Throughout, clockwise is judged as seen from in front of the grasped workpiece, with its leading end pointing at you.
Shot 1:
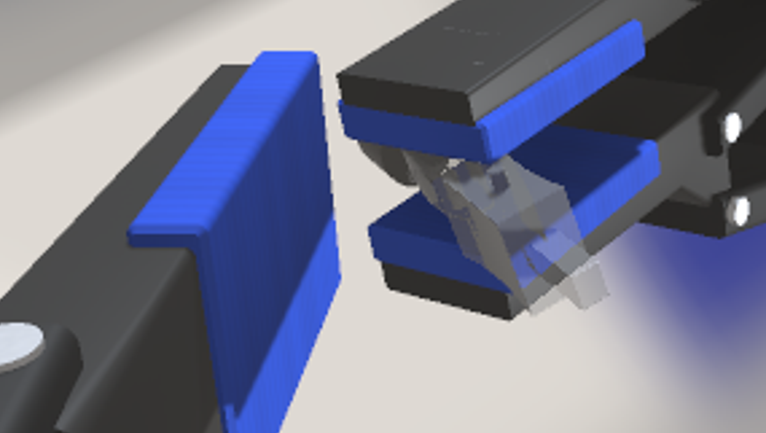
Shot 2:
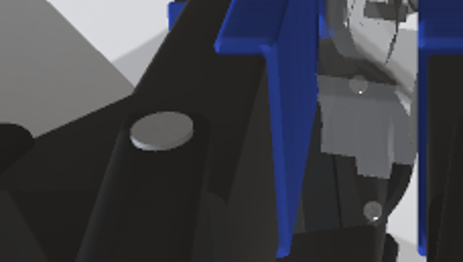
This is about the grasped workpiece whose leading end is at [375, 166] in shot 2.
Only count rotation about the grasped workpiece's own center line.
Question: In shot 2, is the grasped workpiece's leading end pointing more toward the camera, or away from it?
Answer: Away

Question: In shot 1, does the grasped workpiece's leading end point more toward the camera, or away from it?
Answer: Toward

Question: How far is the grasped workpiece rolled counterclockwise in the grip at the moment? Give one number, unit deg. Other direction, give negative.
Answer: 9
